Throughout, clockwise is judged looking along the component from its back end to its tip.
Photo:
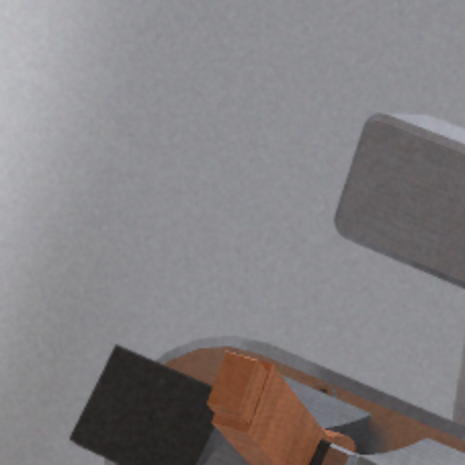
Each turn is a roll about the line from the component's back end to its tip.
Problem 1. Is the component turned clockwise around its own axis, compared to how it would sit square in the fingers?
yes
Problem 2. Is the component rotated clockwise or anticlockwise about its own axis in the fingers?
clockwise
